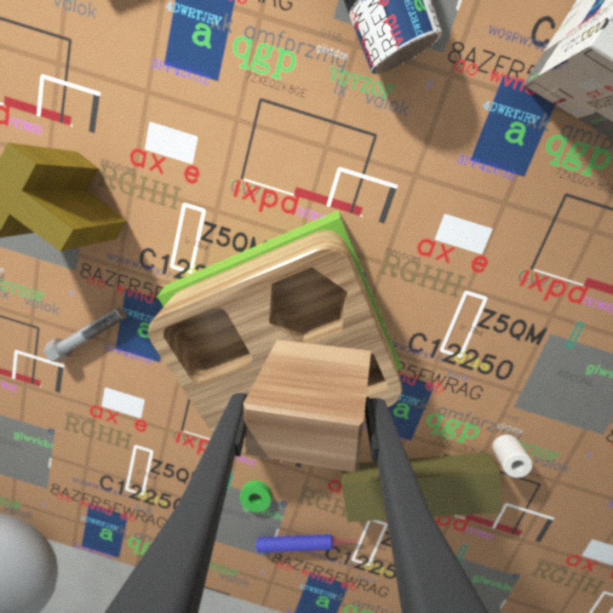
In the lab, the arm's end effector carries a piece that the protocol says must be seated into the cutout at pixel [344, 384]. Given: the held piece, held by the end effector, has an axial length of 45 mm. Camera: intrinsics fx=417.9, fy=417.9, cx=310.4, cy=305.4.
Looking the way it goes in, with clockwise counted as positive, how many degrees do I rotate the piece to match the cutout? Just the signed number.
-26
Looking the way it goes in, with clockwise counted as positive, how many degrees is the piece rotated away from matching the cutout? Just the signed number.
+26
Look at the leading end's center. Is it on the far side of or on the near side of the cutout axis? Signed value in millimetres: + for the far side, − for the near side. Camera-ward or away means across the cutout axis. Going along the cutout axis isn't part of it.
-29
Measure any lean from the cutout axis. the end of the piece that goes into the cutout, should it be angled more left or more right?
left
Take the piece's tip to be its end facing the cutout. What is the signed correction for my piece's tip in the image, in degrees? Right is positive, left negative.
-9°
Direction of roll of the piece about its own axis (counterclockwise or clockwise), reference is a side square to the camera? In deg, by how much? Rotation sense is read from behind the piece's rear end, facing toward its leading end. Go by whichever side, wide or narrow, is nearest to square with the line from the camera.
Counterclockwise, 11 deg
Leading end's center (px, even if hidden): (322, 366)
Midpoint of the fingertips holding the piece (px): (308, 400)
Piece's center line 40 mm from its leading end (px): (303, 429)
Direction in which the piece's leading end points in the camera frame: [0.18, -0.41, 0.90]
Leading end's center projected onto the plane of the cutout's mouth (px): (322, 335)
